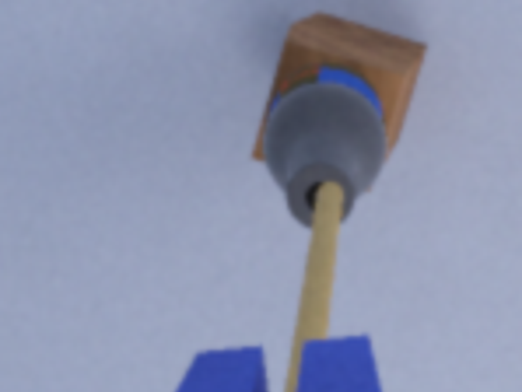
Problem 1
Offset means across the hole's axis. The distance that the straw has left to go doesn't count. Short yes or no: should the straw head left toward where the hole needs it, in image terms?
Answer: Yes
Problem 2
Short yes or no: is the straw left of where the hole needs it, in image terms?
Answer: No
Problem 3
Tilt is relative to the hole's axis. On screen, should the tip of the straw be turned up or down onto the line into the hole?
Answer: down
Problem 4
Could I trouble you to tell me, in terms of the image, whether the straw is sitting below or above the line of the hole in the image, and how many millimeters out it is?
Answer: Above, 2.4 mm
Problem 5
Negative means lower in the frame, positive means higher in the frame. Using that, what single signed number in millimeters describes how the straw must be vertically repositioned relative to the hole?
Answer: -2.4 mm
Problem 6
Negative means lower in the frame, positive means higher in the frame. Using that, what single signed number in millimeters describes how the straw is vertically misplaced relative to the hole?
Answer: +2.4 mm
